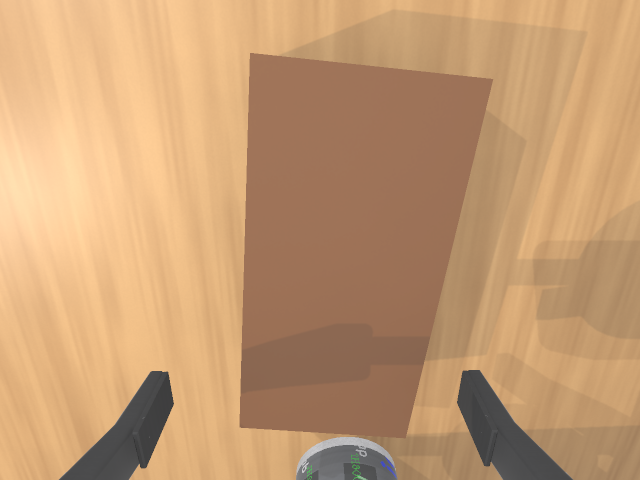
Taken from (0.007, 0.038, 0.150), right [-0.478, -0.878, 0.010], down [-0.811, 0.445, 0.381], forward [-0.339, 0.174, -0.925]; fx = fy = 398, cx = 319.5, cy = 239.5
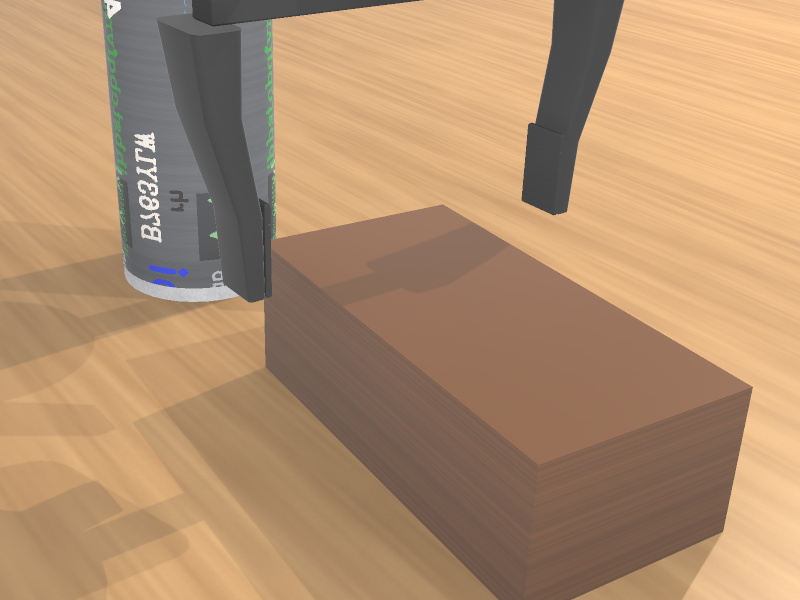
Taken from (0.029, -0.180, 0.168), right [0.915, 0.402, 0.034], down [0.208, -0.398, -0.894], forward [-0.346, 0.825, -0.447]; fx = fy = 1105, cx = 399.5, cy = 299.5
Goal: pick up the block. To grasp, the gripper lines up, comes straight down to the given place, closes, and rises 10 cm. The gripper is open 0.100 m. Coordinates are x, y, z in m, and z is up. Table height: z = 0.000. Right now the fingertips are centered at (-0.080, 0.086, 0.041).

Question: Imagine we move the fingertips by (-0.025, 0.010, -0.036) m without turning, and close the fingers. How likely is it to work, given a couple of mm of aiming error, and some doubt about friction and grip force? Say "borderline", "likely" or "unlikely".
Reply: unlikely

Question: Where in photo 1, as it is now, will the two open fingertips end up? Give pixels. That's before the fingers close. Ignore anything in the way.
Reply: (212, 376) and (431, 375)
